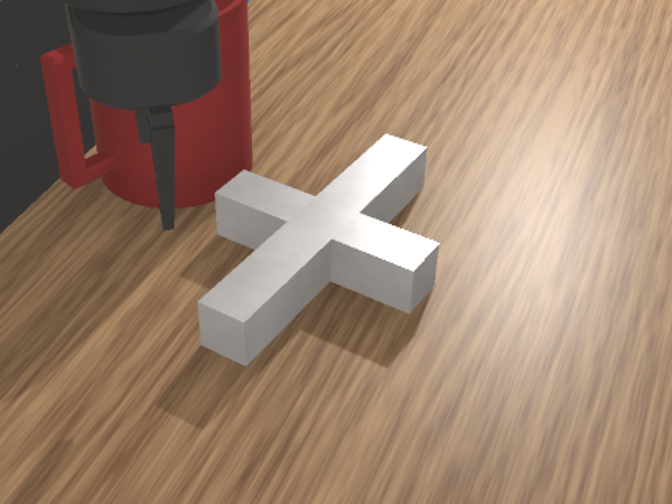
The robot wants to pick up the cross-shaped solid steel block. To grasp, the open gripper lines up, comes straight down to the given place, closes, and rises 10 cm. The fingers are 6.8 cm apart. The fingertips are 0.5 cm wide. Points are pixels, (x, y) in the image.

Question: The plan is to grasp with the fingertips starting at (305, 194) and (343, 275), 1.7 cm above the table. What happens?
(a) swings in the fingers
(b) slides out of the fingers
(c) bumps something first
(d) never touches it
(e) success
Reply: e
